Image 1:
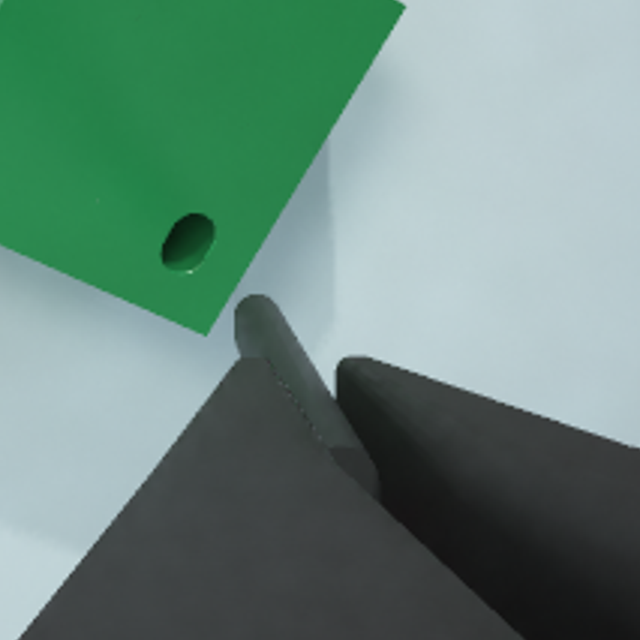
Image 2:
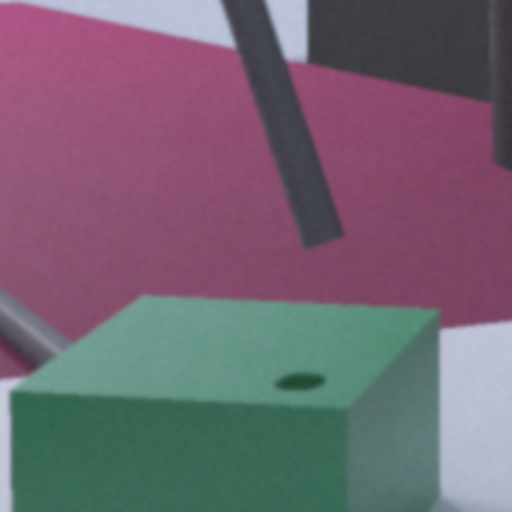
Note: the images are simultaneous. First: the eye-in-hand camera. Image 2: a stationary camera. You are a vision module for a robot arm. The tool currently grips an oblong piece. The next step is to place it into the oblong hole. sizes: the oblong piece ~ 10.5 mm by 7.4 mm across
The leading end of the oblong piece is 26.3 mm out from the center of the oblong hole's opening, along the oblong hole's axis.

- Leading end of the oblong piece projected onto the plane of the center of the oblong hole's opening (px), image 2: [325, 386]
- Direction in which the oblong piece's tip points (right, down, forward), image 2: [0.33, 0.94, -0.09]
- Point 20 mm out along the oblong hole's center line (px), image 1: [225, 288]
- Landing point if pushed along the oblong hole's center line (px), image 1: [206, 264]
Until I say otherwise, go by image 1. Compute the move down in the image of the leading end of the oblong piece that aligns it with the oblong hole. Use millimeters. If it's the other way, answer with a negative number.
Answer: -4
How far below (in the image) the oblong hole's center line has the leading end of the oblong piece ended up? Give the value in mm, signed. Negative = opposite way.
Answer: 4
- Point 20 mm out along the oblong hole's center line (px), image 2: [300, 273]
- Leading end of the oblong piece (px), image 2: [324, 243]
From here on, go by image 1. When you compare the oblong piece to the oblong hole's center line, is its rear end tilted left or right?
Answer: Left
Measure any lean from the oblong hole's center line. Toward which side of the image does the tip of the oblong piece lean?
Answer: Right
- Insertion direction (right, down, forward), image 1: [-0.23, -0.37, 0.90]
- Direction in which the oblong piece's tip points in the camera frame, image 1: [0.03, -0.13, 0.99]
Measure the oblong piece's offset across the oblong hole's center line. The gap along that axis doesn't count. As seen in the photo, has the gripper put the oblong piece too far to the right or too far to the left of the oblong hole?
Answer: It has put it too far to the right.
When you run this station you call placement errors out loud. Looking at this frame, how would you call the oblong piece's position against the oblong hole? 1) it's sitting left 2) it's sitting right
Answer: 2
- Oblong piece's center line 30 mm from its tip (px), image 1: [276, 366]
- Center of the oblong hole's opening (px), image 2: [301, 381]
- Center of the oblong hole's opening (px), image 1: [188, 243]
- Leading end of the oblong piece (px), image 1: [257, 325]
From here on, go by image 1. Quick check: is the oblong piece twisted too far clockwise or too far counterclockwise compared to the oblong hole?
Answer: counterclockwise
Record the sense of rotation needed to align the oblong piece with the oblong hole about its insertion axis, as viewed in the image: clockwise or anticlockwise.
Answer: clockwise
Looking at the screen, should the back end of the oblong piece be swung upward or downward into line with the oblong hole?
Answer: downward
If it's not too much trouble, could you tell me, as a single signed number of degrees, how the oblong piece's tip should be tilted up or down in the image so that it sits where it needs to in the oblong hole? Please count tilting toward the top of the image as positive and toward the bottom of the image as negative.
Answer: +15°
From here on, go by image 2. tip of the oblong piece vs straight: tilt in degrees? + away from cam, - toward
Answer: -12°
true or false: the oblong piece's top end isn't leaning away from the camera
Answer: false
